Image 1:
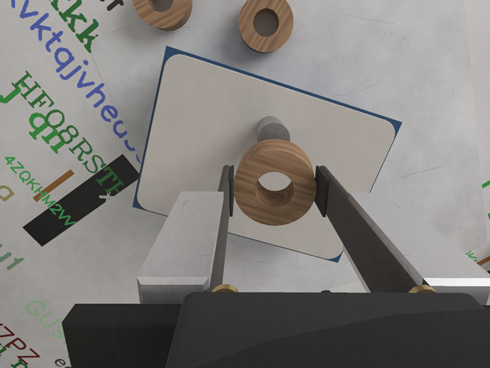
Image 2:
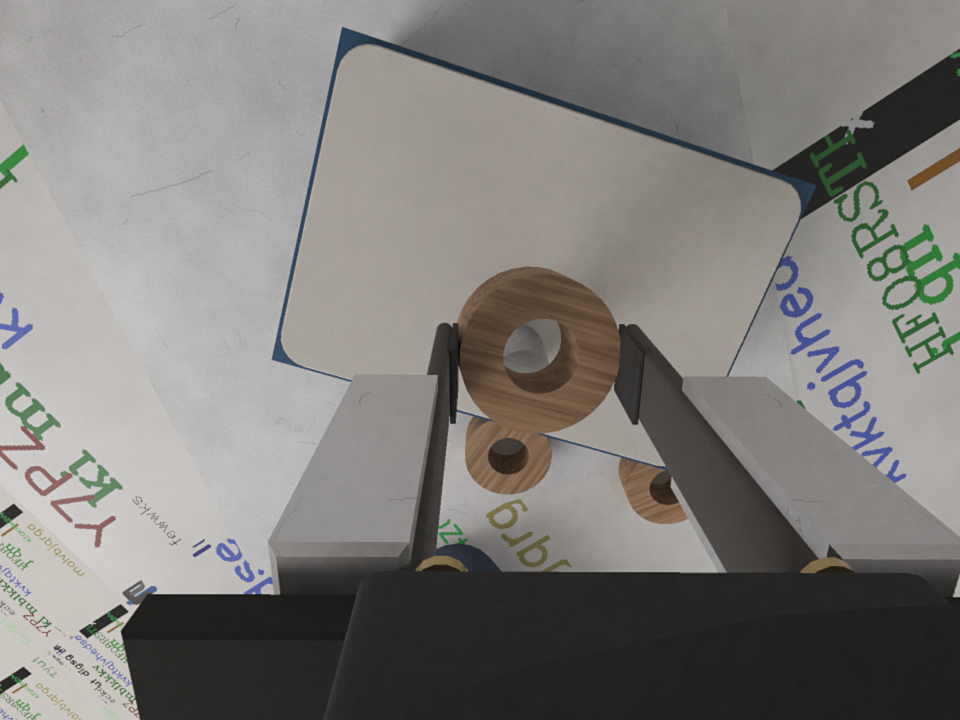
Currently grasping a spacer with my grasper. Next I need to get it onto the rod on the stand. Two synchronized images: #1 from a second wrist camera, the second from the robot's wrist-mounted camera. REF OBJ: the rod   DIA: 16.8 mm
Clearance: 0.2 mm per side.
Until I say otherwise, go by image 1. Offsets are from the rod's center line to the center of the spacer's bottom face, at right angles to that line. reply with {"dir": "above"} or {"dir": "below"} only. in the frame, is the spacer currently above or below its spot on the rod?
{"dir": "below"}
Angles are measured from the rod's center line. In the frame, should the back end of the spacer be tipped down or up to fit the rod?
up
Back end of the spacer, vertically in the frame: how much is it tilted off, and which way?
5°, down
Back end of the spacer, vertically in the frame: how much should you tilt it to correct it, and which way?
5°, up
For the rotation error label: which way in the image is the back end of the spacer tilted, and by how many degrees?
Left, 6°
